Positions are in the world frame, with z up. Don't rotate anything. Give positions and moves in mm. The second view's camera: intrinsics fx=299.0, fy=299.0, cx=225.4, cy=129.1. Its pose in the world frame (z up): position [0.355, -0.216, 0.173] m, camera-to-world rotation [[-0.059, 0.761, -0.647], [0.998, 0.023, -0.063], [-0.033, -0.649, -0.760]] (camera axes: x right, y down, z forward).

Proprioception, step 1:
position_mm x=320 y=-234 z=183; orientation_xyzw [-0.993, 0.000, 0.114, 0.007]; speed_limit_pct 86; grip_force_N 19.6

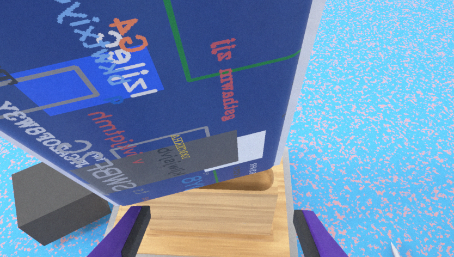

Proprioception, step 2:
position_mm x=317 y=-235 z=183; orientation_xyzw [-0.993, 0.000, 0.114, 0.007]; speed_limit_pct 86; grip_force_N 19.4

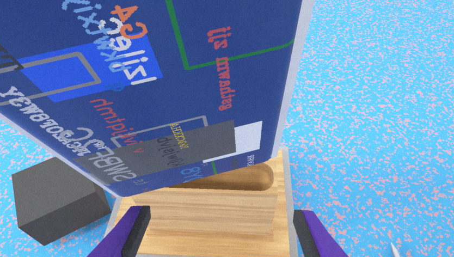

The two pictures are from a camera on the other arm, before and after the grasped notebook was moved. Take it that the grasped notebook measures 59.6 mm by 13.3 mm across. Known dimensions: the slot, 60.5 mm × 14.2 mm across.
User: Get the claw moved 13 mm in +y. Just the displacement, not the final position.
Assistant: x=0 y=13 z=0
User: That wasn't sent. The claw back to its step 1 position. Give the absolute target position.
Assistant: x=320 y=-234 z=183
